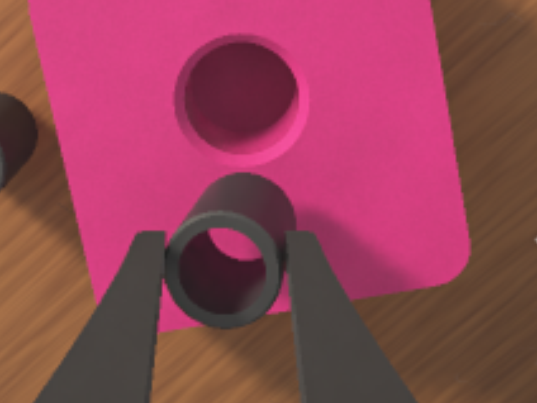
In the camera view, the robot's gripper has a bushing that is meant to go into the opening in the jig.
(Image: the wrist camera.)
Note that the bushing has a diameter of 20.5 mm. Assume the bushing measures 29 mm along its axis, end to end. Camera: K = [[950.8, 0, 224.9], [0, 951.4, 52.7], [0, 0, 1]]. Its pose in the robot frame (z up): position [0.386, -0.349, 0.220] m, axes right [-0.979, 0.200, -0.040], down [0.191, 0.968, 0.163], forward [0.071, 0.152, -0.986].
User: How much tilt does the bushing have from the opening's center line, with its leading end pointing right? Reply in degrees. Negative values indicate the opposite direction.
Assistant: 6.7
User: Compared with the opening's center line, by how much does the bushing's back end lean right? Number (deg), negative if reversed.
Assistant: -6.7
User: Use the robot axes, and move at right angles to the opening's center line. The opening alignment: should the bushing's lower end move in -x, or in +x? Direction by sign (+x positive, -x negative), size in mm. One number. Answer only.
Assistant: -3.6
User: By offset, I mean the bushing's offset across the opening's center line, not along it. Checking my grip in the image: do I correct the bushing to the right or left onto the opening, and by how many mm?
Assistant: Left, 2.6 mm
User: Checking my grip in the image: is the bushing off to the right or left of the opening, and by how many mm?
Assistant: Right, 2.6 mm
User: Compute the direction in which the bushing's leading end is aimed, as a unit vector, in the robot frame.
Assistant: [-0.10, 0.08, -0.99]
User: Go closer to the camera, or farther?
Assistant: Closer.
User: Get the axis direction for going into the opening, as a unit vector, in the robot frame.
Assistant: [0.00, 0.00, -1.00]
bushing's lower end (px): (244, 223)
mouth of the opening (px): (241, 100)
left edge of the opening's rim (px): (183, 96)
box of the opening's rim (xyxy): [183, 43, 299, 157]
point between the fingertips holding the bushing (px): (225, 240)
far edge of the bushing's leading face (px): (240, 273)
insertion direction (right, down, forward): [0.04, -0.16, 0.99]
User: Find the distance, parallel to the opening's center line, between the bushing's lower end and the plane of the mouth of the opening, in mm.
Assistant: Hard to tell when looking along the axis: about 1 to 22 mm. A side view would settle it.
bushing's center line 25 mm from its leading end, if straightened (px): (241, 272)
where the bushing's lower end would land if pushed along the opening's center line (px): (245, 207)
